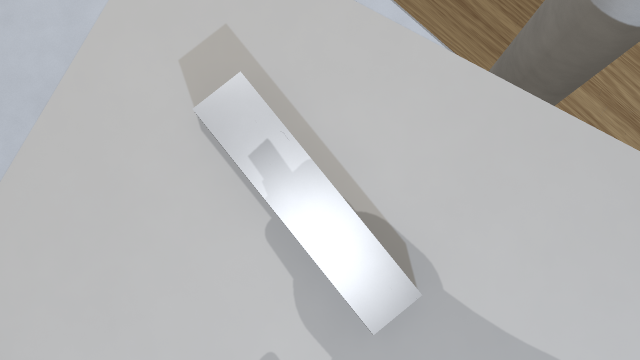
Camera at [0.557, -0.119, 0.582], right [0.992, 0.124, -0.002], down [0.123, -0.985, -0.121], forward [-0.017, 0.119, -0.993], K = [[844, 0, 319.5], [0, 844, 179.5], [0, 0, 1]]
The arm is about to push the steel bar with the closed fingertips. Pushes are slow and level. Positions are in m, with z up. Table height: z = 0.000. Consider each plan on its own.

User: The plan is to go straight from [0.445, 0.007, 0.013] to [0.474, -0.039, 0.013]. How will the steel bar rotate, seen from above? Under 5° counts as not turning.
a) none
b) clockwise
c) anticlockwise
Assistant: c

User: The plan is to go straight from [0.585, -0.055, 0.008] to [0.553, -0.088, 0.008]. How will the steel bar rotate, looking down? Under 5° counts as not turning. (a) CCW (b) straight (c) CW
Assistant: c

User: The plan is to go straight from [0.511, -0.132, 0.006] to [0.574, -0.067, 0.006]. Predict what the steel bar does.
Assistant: It slides, and turns counterclockwise by about 30° (seen from above).
